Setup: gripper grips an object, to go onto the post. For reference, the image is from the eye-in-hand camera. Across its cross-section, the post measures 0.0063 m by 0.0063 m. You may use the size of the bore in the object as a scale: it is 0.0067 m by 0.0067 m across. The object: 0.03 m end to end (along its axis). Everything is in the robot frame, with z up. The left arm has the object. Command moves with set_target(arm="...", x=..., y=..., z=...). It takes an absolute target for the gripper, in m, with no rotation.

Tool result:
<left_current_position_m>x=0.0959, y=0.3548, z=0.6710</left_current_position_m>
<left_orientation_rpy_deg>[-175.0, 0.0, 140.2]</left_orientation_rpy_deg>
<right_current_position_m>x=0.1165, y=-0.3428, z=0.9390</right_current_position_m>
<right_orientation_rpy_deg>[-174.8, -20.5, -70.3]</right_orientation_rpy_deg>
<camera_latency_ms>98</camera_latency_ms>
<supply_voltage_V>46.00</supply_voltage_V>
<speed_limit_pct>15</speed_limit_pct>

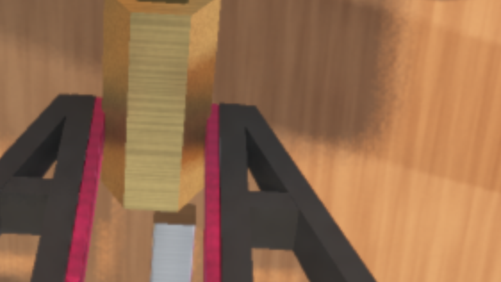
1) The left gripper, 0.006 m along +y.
set_target(arm="left", x=0.0959, y=0.3608, z=0.6710)
